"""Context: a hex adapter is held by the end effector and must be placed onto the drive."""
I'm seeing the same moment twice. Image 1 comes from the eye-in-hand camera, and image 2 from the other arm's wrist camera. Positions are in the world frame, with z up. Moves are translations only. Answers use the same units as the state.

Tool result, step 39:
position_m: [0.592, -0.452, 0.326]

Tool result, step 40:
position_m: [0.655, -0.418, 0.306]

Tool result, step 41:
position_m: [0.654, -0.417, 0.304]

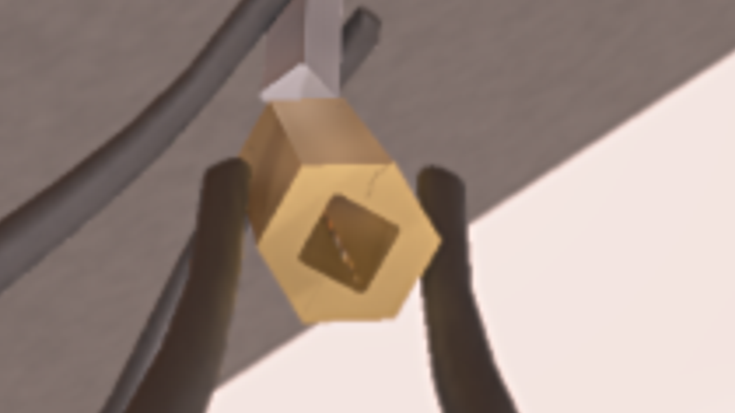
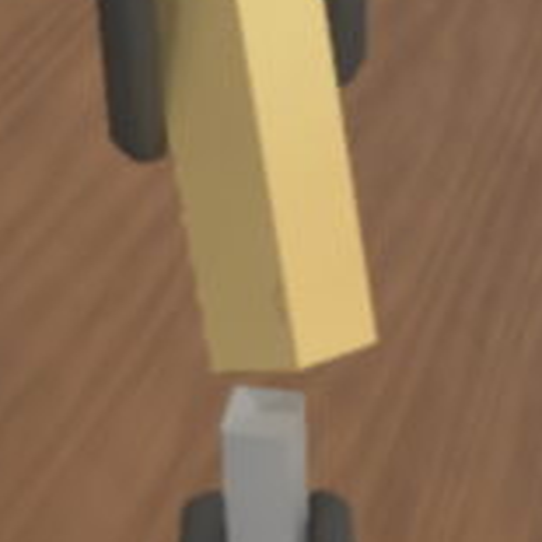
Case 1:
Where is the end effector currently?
[0.654, -0.417, 0.304]

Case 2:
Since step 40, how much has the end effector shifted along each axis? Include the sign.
[-0.001, 0.001, -0.002]
